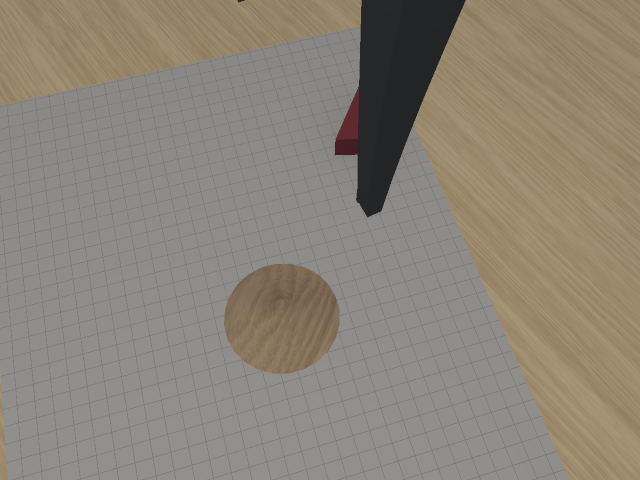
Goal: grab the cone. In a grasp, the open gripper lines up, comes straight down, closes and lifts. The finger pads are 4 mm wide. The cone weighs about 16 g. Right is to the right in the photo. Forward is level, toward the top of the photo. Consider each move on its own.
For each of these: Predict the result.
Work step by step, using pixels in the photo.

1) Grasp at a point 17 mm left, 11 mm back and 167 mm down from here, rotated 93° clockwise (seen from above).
Open fingertips: (199, 330) and (350, 270)
Their height above the table: 13 mm
Way in: clear.
The fingers overlap it by 7 mm from their tips.
They meet a corner or a slope.
That's too steep for friction to hold.
Answer: It slips out of the fingers as they lift.

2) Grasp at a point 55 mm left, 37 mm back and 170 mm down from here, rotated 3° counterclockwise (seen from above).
Open fingertips: (173, 278) and (243, 420)
Their height above the table: 10 mm
Way in: clear.
Between the pads: nothing. They close 25 mm to the side of it.
Answer: The fingers miss it, and close on air.
